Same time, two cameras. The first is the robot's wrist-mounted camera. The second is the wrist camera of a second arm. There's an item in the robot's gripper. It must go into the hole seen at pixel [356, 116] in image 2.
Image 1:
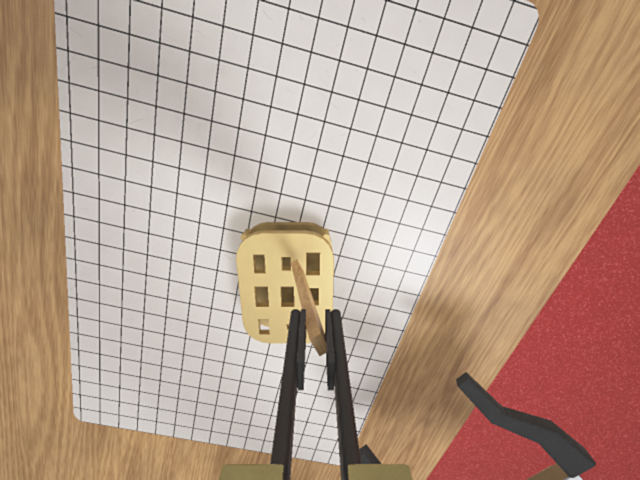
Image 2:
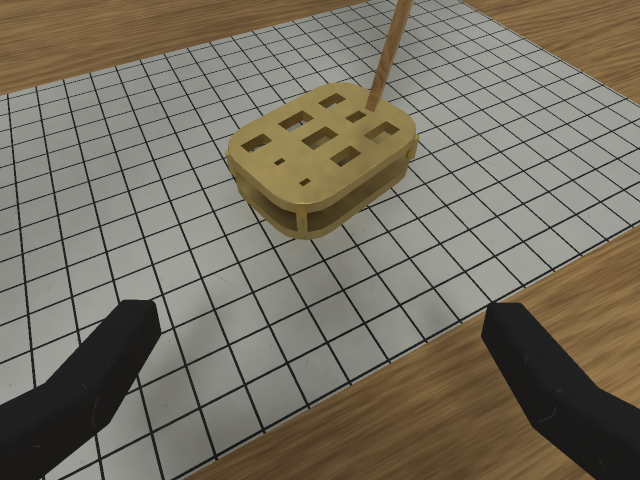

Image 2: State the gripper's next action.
Swing the item's back end 9.7 deg left and 3.4 deg to the far side, pivoting on its tip. Twist it 25.4 deg clockwise, as seen from its back end. Shift the item 8 mm left and 3 mm to the far side. Then push it straight in.

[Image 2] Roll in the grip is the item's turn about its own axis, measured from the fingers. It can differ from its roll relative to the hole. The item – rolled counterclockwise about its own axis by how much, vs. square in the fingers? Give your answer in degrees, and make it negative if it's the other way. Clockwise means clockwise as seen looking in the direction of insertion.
25.7
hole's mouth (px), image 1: [286, 264]
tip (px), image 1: [297, 266]
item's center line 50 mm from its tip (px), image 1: [307, 301]
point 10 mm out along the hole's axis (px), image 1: [284, 270]
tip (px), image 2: [372, 105]
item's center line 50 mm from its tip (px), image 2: [403, 7]
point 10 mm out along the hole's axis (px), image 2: [357, 100]
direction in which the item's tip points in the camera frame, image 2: [-0.15, 0.53, 0.84]
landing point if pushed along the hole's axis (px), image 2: [370, 120]
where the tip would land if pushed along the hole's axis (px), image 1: [297, 260]

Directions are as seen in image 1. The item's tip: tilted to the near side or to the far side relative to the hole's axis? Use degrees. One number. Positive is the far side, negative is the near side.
5.5

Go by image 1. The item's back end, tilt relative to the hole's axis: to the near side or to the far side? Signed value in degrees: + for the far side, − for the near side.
-5.5
